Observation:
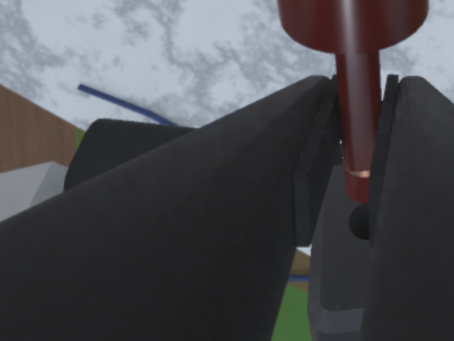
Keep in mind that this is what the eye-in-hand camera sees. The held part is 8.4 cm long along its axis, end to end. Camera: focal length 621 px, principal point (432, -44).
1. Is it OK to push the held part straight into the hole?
Yes. It's lined up and straight, so push it straight in.
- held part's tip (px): (367, 186)
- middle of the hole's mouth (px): (370, 220)
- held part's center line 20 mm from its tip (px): (361, 104)
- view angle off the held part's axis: 39.0°
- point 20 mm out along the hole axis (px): (365, 146)
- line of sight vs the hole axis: 36.2°
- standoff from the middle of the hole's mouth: 9.9 mm
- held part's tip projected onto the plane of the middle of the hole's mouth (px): (370, 221)
